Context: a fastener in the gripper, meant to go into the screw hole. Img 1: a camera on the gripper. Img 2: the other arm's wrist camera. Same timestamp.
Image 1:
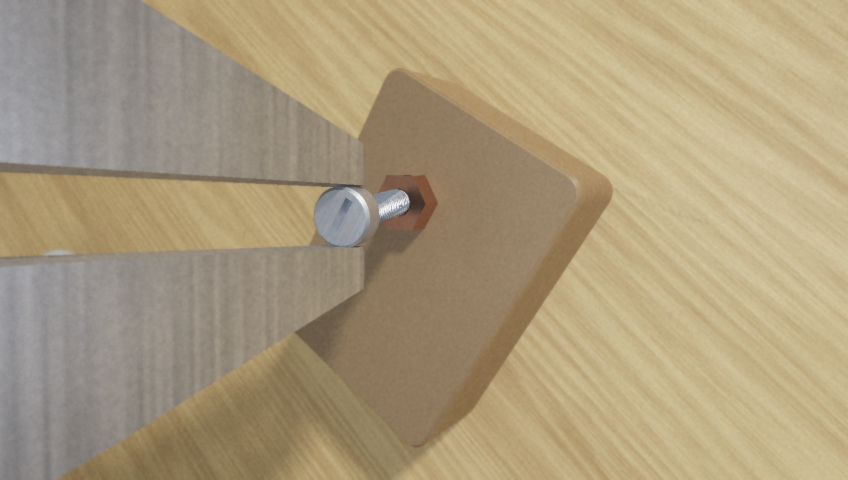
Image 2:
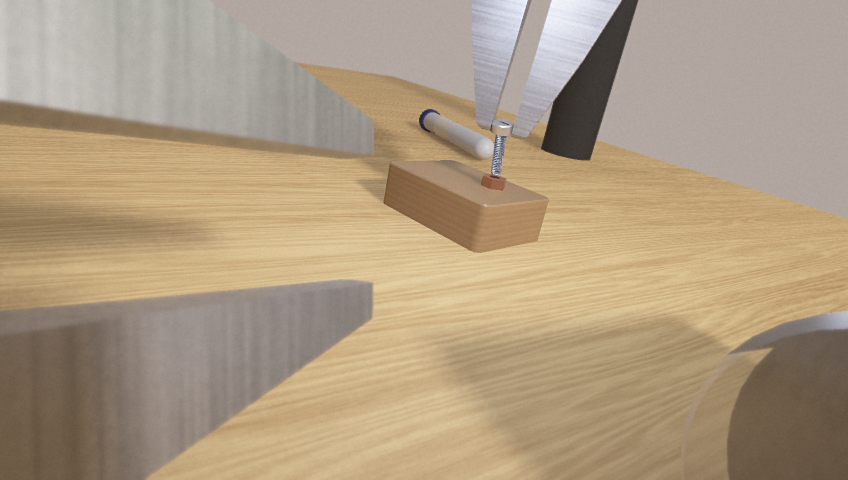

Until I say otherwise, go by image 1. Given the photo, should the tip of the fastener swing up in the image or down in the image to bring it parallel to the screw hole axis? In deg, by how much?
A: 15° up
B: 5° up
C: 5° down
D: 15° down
C
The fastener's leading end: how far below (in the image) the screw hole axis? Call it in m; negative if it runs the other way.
-0.0001
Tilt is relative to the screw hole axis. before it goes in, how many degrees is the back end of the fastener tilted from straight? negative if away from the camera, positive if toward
+13°
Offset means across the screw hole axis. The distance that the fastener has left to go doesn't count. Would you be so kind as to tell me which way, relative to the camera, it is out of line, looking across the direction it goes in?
Toward the camera
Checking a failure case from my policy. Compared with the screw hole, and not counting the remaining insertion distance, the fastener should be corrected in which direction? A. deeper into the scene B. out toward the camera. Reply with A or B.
A
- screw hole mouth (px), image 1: (399, 202)
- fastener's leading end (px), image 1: (397, 202)
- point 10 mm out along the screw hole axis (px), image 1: (367, 204)
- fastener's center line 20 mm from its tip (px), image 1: (351, 214)
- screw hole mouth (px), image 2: (494, 177)
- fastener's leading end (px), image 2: (495, 173)
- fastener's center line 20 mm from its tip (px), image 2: (501, 131)
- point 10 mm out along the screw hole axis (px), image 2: (499, 155)
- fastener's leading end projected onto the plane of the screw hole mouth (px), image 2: (494, 177)
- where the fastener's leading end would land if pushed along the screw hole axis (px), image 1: (404, 201)
